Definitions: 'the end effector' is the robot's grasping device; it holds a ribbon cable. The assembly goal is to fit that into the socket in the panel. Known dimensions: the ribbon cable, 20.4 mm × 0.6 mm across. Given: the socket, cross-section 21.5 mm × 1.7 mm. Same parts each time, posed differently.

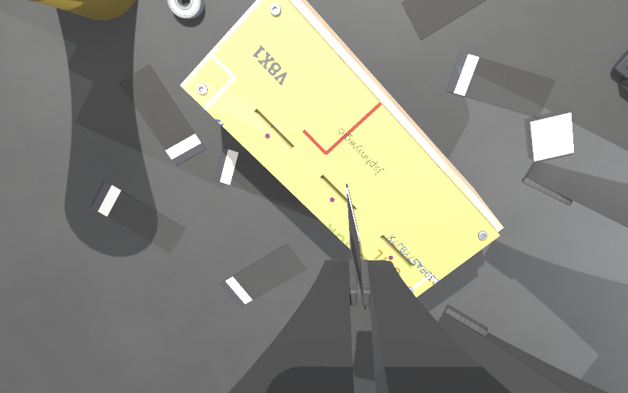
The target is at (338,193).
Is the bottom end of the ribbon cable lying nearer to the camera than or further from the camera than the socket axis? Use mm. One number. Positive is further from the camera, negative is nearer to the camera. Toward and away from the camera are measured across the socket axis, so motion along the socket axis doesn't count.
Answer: -0.4

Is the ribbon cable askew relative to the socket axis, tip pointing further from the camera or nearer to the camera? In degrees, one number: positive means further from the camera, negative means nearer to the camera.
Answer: -2

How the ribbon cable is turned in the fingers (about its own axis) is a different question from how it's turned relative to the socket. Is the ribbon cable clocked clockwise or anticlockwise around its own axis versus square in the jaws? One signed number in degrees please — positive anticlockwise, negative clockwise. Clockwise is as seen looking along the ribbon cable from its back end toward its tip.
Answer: 13

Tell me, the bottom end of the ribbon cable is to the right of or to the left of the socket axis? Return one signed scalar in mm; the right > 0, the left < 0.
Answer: 5.6

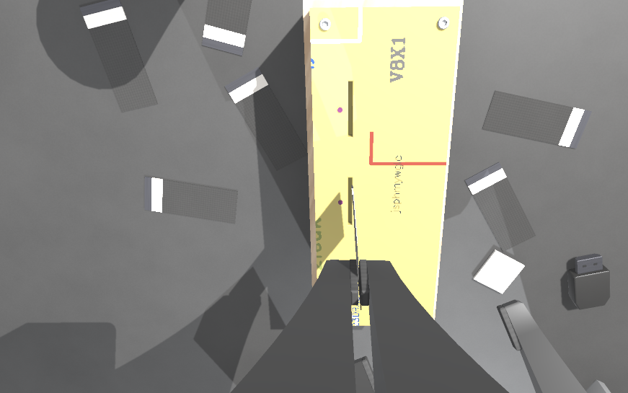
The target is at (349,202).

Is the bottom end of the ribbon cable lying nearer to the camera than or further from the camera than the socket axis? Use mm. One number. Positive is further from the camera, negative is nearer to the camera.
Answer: -0.8

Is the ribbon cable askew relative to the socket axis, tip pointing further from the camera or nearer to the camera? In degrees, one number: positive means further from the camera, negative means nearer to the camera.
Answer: 0

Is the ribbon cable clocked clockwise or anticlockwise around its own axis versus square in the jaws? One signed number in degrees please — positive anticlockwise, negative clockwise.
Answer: 6

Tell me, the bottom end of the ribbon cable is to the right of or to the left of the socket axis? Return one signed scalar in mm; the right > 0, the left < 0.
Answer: 1.6

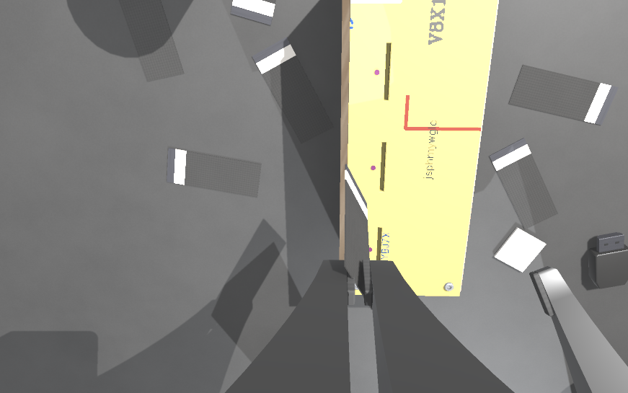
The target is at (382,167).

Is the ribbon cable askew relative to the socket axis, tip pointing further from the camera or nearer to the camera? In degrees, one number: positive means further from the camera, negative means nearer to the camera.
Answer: -15

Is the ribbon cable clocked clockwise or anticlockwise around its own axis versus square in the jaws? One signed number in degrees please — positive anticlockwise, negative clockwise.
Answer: 25

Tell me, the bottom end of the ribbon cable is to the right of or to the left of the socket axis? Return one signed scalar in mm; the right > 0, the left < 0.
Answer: -11.5

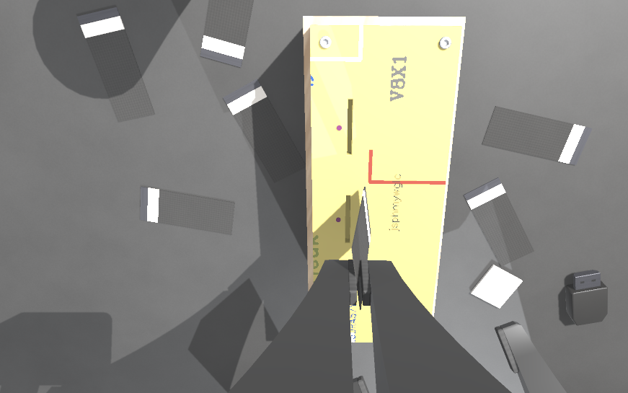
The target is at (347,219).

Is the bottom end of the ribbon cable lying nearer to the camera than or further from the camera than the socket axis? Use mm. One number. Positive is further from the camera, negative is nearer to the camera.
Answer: -5.5

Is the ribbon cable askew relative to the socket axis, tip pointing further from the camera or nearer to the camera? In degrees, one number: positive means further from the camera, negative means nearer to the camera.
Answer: 2

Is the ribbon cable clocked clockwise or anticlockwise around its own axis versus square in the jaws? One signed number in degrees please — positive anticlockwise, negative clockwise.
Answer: 8

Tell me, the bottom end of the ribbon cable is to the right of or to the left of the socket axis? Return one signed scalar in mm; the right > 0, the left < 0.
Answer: 8.2

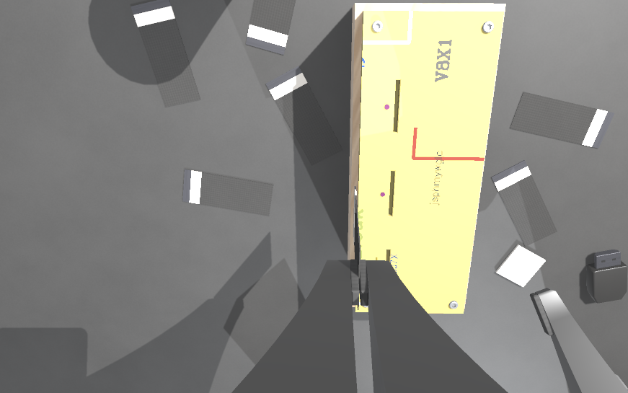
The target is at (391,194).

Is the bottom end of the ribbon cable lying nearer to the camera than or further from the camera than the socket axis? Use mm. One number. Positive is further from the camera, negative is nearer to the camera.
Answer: -4.5

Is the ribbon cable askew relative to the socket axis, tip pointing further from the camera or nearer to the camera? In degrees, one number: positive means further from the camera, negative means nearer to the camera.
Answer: 1

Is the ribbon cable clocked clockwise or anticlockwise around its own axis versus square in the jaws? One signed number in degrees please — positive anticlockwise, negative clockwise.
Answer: 0

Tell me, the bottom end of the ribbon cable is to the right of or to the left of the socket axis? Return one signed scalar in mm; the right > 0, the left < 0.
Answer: -16.4

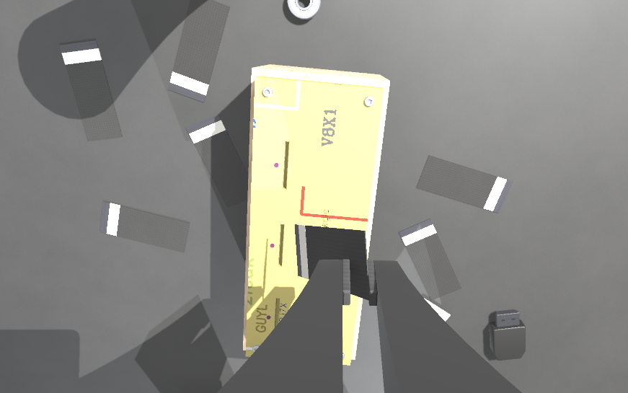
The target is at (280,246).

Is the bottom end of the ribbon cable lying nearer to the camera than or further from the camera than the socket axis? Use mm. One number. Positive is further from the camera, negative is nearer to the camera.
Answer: -13.7

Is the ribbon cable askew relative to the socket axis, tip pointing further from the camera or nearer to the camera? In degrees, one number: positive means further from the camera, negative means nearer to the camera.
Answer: 26

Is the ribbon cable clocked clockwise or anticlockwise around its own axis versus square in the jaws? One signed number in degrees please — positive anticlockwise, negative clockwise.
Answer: 5

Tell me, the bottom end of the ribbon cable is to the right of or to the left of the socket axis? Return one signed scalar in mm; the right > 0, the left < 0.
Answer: 7.0

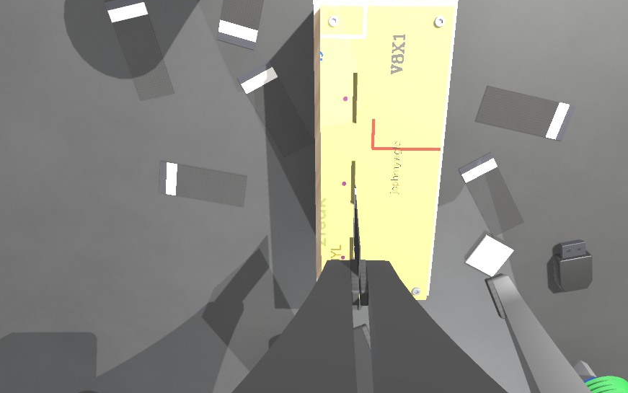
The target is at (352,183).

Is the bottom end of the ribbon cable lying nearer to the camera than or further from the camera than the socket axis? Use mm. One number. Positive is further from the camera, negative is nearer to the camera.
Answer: 0.0

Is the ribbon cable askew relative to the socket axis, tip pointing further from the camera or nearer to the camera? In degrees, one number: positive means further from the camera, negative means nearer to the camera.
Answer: 0

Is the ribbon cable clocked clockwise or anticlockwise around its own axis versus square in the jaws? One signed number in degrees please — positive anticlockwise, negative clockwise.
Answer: 0

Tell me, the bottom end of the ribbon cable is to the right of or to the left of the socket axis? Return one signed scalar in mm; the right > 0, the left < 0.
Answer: 0.0

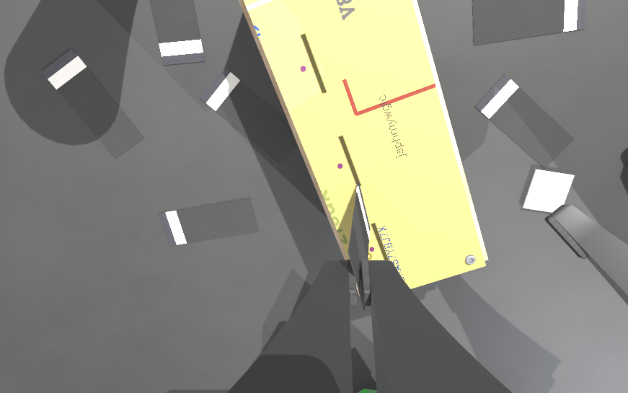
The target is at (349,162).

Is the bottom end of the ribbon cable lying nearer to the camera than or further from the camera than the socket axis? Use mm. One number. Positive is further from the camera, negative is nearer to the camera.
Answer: 18.1

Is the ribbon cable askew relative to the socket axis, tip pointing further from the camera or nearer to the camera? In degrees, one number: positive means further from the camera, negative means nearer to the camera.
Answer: -2

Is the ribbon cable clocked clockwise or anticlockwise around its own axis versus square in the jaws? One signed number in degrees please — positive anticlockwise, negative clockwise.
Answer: 14

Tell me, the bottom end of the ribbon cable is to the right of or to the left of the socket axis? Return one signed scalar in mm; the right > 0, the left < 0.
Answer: 3.2
